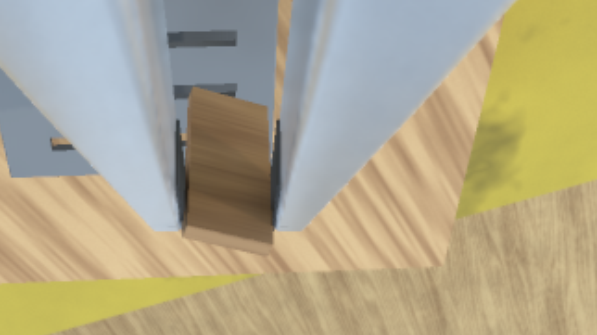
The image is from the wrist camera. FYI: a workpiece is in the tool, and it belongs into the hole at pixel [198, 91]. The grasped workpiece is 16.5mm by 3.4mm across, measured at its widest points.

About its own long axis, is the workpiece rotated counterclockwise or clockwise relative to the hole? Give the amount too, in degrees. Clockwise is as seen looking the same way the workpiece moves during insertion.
Clockwise, 18°
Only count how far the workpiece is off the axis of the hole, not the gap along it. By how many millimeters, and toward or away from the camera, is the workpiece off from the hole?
6.3 mm toward the camera.
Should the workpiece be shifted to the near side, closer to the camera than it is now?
No
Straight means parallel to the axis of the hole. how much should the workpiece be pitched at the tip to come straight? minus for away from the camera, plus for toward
-2°
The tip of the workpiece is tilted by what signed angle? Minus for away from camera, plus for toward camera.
+2°
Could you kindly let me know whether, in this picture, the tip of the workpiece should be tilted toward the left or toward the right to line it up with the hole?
The tip should be tilted toward the left.
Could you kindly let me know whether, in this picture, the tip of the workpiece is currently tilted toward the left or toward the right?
The tip is tilted toward the right.
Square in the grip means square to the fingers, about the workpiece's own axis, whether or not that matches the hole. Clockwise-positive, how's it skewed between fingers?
+18°
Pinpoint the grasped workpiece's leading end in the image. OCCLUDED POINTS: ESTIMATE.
[228, 102]
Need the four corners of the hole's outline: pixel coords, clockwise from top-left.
[160, 85], [235, 83], [235, 97], [161, 99]
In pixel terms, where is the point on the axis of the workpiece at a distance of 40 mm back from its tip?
[228, 239]
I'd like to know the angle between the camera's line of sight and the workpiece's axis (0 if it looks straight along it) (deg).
38°
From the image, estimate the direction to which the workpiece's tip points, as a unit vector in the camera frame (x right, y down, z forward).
[0.00, -0.76, 0.65]
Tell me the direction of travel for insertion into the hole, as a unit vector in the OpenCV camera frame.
[-0.05, -0.73, 0.68]
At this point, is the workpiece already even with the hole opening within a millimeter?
No
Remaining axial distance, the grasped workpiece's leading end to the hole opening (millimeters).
13.5 mm
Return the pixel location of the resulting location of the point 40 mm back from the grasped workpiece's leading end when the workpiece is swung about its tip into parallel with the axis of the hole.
[239, 233]
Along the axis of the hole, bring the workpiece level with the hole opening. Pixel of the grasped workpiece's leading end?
[224, 65]
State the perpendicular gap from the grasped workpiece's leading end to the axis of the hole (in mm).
8.9 mm
